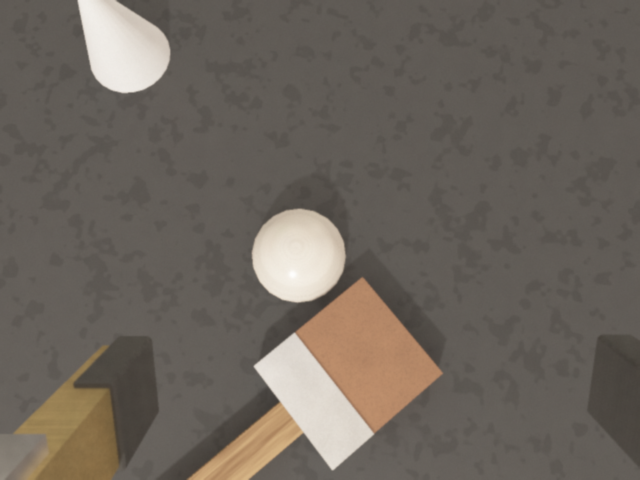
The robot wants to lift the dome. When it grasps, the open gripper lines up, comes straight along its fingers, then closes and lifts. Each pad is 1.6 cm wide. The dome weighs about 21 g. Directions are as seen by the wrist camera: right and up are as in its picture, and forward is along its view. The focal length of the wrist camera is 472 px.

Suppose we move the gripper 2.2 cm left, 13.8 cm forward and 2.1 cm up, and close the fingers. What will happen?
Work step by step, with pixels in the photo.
Open fingertips: (206, 256) and (391, 255)
Their height above the table: 1.8 cm
Way in: clear.
The fingers overlap it by 0.8 cm from their tips.
They meet a corner or a slope.
That's too steep for friction to hold.
Answer: It slips out of the fingers as they lift.
